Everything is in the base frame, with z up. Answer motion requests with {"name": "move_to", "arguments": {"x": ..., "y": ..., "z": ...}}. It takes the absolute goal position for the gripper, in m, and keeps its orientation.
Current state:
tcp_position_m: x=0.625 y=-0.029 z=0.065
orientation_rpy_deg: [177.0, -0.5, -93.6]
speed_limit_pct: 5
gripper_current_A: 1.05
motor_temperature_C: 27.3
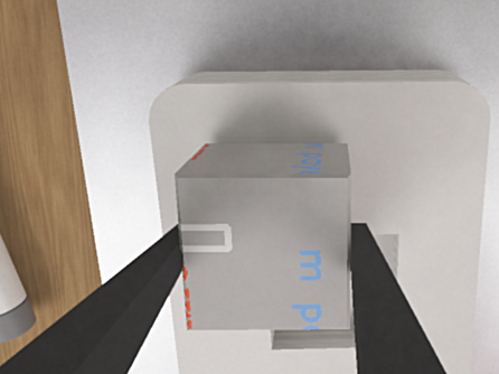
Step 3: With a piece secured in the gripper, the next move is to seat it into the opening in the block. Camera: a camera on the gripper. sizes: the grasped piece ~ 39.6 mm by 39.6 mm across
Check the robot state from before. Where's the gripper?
x=0.625 y=-0.029 z=0.065
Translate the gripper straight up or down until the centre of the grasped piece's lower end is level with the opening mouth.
{"name": "move_to", "arguments": {"x": 0.625, "y": -0.029, "z": 0.062}}
